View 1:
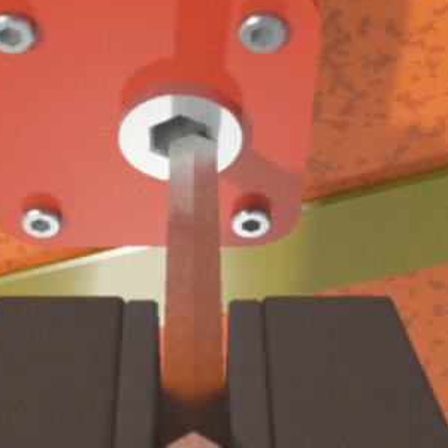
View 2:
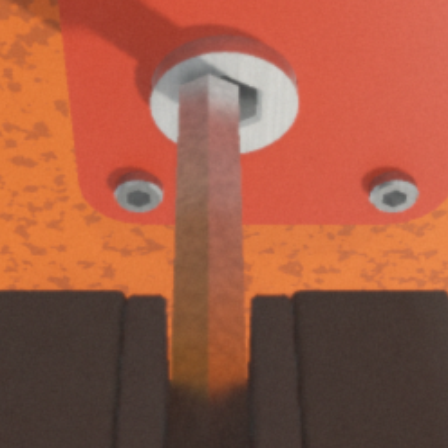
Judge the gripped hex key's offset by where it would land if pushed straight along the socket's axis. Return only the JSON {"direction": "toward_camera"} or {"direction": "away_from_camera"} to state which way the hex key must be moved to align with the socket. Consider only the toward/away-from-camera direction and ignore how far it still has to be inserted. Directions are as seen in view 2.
{"direction": "away_from_camera"}

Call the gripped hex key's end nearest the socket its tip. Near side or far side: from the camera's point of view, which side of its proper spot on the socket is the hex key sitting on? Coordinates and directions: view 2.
Near side

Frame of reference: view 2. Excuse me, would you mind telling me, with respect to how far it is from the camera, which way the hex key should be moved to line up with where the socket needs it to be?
Farther from the camera

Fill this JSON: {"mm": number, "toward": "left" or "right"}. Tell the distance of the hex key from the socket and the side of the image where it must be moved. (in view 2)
{"mm": 1.3, "toward": "right"}
